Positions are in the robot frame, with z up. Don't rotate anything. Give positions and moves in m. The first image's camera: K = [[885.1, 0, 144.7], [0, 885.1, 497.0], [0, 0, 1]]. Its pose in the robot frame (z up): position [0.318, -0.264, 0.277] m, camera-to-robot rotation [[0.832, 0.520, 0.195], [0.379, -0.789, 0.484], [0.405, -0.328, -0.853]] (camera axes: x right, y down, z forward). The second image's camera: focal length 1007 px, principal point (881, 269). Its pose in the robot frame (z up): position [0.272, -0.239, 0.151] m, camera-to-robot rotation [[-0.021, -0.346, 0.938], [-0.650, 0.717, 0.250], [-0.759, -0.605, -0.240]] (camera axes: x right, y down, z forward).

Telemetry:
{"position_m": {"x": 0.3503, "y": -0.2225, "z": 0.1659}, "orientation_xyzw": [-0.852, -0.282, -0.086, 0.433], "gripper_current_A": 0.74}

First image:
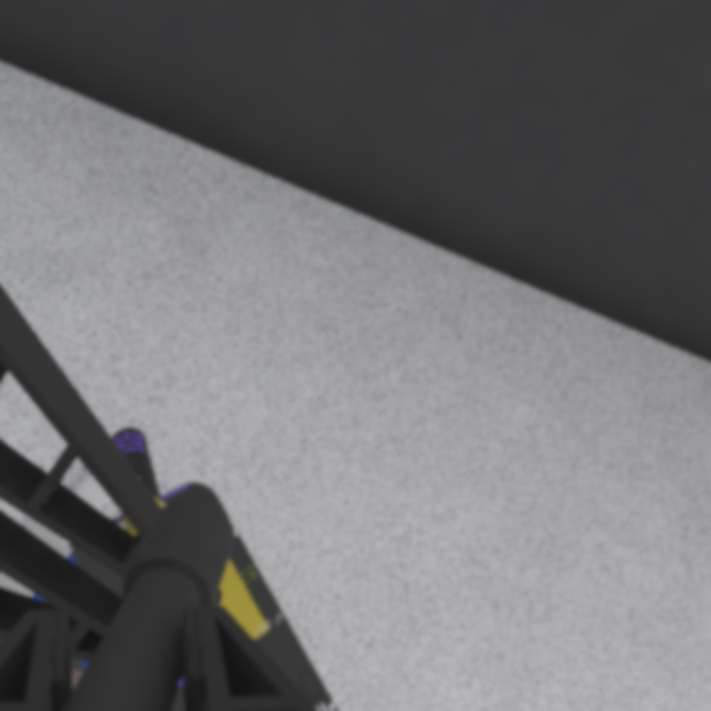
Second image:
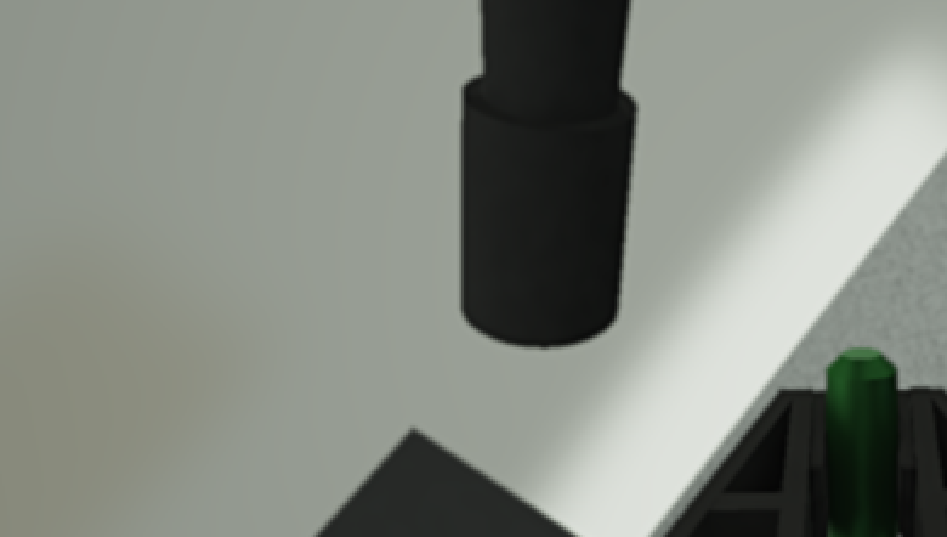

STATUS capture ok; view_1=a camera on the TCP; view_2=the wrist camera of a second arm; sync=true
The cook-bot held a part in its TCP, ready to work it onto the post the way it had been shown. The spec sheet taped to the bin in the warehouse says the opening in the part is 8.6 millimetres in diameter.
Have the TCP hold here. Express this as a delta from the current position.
{"x": 0.0000, "y": 0.0000, "z": 0.0000}
